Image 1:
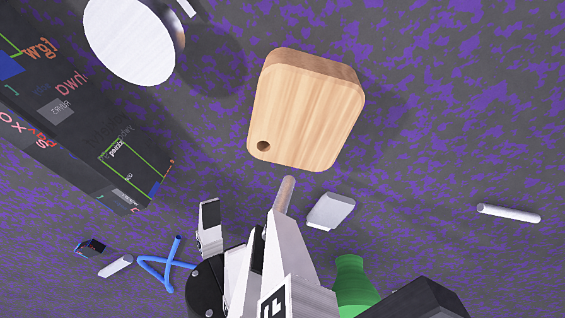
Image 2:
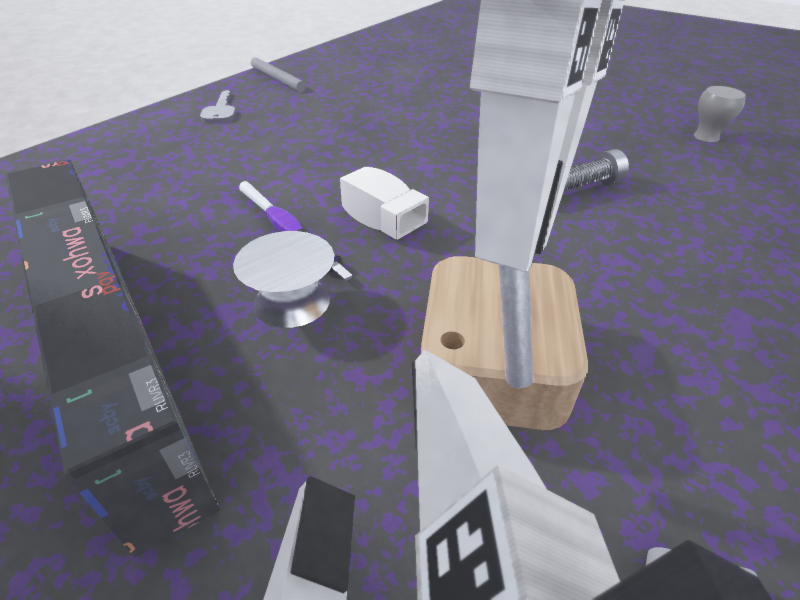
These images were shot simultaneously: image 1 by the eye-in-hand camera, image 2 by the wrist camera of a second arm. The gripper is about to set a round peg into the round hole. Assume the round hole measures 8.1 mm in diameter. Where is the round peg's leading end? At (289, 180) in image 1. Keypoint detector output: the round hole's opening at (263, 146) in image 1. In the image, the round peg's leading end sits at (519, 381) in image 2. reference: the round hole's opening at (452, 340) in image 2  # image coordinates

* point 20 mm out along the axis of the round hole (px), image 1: (258, 170)
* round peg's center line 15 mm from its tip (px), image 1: (284, 193)
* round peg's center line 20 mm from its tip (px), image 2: (516, 323)
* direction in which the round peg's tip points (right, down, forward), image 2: [0.15, 0.87, 0.47]
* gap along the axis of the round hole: 4 mm
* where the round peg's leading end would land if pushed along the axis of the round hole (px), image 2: (517, 390)
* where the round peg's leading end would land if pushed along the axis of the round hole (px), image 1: (289, 175)
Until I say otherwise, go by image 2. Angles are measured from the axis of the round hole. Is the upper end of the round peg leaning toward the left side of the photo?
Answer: Yes
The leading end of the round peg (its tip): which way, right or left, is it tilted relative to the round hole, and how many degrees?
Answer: Right, 12.4°
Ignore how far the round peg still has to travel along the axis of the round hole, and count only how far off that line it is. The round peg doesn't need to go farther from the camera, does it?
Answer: Yes, it does.
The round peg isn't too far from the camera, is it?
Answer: No, it isn't.
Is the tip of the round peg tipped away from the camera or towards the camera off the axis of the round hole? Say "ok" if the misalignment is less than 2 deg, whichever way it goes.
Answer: towards
